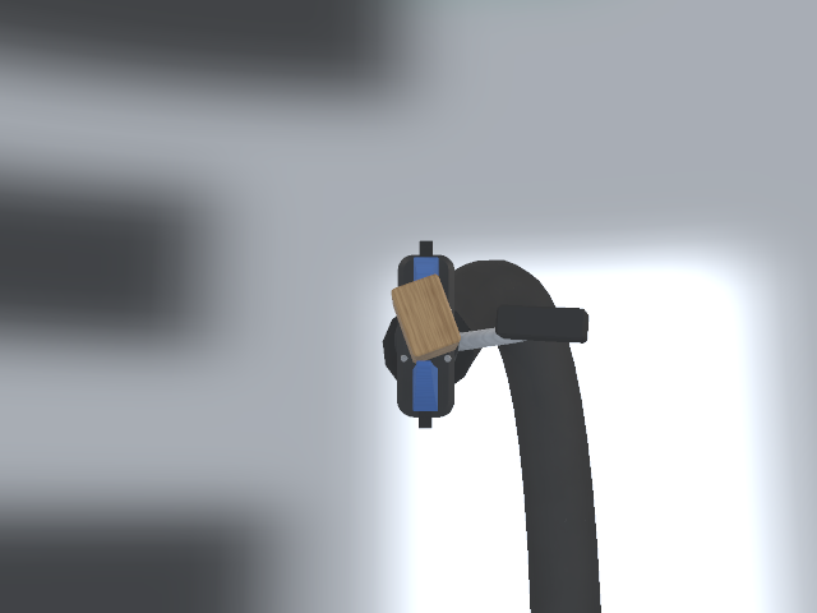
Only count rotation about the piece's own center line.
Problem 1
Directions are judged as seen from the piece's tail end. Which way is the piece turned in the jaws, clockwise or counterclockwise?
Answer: Clockwise
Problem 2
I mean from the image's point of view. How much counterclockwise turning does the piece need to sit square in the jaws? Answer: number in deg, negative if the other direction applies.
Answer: -20
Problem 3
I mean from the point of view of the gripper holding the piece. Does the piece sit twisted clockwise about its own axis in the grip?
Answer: Yes
